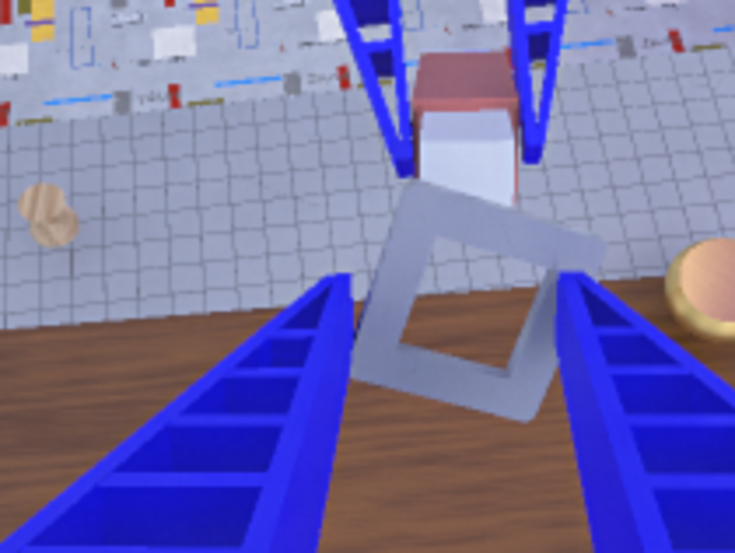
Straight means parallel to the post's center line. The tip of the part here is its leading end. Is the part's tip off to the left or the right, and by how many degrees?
The left, 8.4°

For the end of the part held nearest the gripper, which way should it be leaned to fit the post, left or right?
left

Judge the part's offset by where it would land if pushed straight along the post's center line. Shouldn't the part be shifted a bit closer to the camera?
Yes

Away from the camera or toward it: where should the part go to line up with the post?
Toward it

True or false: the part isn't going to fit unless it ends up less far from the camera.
True

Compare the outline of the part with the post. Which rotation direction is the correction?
Counterclockwise

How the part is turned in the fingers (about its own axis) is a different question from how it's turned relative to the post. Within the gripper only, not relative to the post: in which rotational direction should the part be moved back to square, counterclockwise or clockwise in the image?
Counterclockwise

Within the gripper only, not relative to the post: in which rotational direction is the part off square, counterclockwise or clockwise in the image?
Clockwise

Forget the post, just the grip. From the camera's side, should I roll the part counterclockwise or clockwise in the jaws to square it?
counterclockwise
